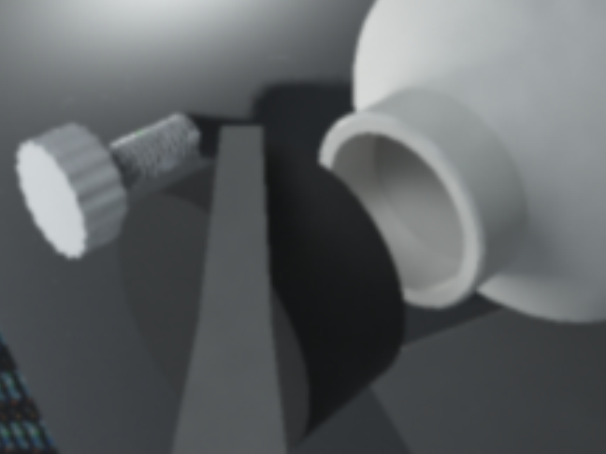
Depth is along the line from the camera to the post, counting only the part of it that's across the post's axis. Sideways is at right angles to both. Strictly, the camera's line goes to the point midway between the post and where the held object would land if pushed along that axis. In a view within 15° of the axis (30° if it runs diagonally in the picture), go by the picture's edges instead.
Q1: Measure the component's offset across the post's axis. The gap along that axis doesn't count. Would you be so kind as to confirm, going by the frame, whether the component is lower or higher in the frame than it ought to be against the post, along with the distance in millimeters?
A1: Higher, 1.4 mm

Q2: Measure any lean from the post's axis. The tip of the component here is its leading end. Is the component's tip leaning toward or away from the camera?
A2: It's leaning away from the camera.

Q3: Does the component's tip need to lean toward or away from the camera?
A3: It needs to lean toward the camera.

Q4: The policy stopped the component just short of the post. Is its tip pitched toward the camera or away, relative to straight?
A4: Its tip is pitched away from the camera.
